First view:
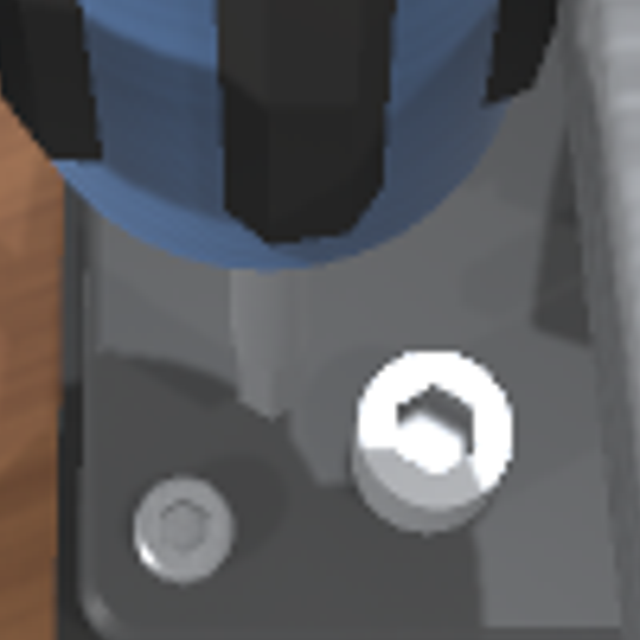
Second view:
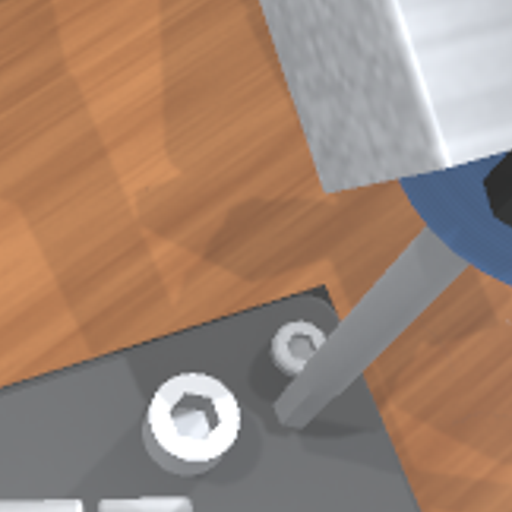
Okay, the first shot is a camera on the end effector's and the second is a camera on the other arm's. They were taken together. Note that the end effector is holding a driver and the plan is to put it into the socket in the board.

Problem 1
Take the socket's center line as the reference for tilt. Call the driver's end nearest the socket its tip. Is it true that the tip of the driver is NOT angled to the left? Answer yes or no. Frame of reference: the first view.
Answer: yes
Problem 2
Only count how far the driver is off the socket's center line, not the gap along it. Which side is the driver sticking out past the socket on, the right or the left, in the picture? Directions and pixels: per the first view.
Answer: left
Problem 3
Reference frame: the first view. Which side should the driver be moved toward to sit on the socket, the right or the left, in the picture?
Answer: right
